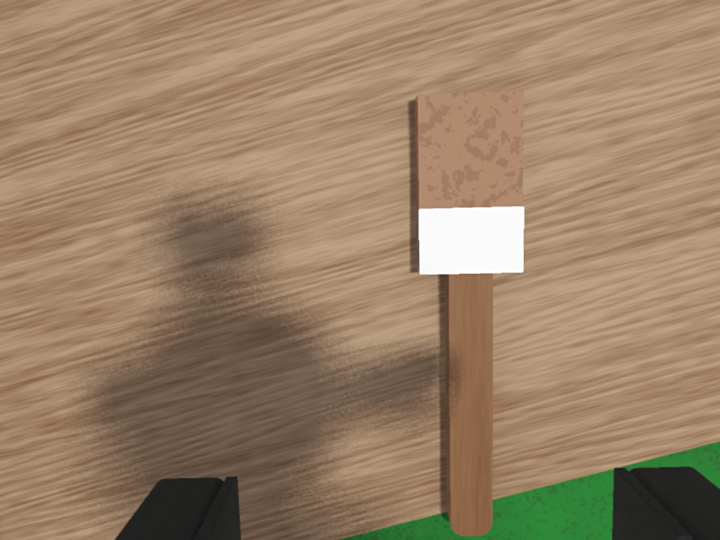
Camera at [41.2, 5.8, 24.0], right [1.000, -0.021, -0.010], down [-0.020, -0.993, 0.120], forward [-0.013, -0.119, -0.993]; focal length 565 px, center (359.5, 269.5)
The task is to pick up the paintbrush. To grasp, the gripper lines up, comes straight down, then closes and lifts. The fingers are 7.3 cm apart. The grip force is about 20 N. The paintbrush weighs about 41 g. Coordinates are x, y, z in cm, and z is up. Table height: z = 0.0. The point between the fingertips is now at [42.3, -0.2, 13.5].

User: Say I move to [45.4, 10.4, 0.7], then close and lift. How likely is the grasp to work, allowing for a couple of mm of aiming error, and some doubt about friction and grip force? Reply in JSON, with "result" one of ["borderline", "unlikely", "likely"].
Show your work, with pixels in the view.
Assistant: Open fingertips: [377, 87] and [561, 81]
Their height above the table: 0.7 cm
Way in: clear.
The fingers overlap it by 0.5 cm from their tips.
Width at the pads: 4.1 cm
Once gripped, the pads press on it head-on.
Weight: about 41 g
Center of mass: [468, 281], 7.4 cm horizontally from the middle of where it's gripped
The pads can hold that.
Answer: {"result": "likely"}

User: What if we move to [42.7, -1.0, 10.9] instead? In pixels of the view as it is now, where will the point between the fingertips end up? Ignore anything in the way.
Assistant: [432, 482]

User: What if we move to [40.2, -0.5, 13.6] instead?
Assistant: [318, 525]

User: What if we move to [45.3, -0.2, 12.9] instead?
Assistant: [569, 490]

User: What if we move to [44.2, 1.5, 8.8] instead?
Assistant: [476, 359]

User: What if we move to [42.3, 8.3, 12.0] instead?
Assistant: [414, 81]

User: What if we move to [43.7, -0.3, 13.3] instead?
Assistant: [493, 509]

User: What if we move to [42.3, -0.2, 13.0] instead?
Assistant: [422, 493]
